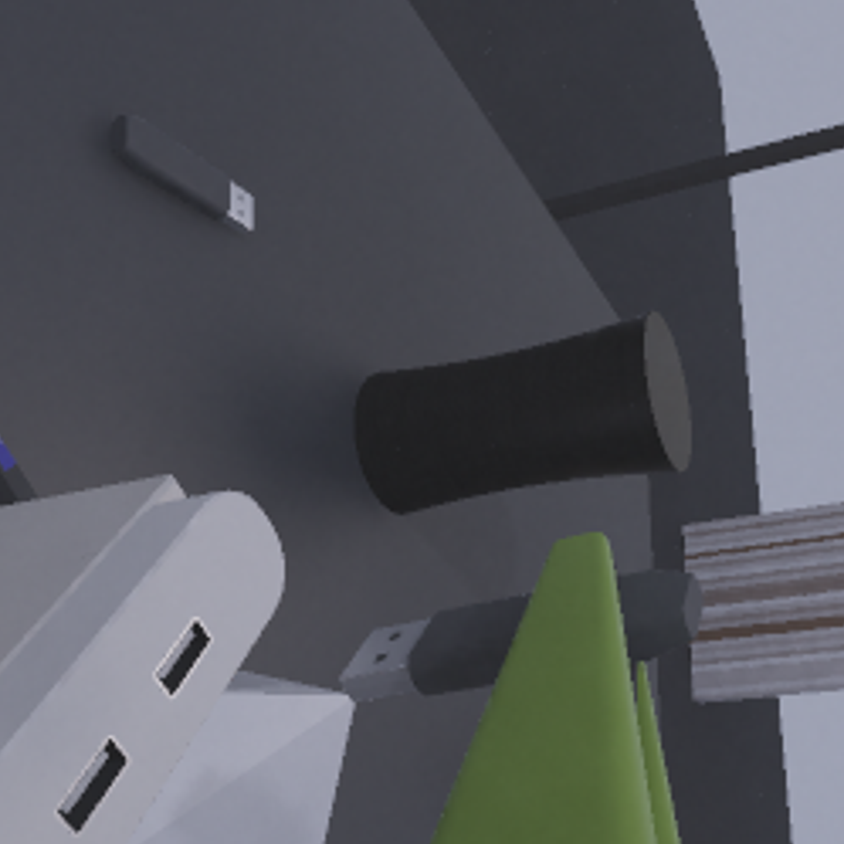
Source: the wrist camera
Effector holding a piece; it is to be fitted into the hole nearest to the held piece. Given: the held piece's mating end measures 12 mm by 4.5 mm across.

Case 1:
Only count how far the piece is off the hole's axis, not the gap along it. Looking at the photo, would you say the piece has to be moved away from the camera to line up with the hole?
No
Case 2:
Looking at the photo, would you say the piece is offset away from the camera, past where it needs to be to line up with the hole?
Yes
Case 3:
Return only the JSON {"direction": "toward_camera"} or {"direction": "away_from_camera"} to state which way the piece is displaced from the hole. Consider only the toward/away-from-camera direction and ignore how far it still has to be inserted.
{"direction": "away_from_camera"}
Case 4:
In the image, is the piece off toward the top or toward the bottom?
Bottom
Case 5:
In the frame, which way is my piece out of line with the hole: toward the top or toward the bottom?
bottom
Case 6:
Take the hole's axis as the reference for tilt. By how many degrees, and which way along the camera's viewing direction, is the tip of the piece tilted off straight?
3° away from the camera
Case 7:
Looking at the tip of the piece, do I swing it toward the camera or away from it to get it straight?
Toward
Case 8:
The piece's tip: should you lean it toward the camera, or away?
toward
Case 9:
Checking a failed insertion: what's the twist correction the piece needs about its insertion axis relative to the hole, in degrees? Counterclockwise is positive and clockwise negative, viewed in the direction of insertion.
8°
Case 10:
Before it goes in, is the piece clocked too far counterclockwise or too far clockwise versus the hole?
clockwise
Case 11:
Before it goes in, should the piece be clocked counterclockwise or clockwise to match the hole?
counterclockwise
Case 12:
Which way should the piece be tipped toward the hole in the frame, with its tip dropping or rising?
rising
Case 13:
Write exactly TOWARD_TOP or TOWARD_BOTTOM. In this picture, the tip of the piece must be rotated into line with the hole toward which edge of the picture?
TOWARD_TOP
